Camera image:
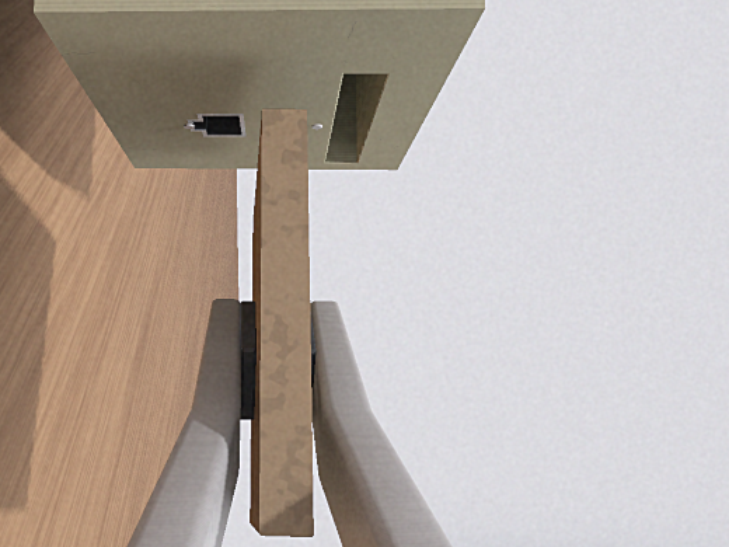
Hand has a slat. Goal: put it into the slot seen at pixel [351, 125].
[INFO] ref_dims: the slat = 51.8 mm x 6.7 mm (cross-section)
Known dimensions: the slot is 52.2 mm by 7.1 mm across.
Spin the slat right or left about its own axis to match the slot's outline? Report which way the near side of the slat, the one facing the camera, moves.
left
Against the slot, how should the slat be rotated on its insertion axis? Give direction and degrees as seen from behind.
Anticlockwise 3°
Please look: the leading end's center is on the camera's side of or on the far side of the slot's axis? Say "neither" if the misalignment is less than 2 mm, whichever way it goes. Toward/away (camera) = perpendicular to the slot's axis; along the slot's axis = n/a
camera's side
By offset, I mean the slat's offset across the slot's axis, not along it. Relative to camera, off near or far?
Near
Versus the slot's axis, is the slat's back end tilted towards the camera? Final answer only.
yes
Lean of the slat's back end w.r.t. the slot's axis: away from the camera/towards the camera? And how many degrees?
towards, 7°
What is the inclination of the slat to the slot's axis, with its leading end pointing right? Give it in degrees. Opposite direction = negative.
-1
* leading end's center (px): (275, 174)
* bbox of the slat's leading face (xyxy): [252, 107, 307, 221]
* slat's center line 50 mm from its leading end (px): (275, 467)
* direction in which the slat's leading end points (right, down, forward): [0.03, -0.93, 0.35]
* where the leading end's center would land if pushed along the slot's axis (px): (276, 112)
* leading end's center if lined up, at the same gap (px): (352, 185)
